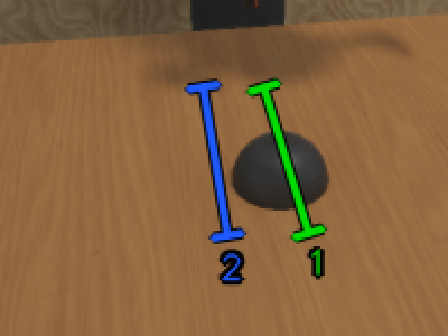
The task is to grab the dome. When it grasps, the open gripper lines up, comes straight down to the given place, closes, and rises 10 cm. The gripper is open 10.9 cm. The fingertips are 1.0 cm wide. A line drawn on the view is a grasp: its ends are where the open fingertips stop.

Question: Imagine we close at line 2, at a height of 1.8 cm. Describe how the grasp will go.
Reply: The fingers miss it, and close on air.
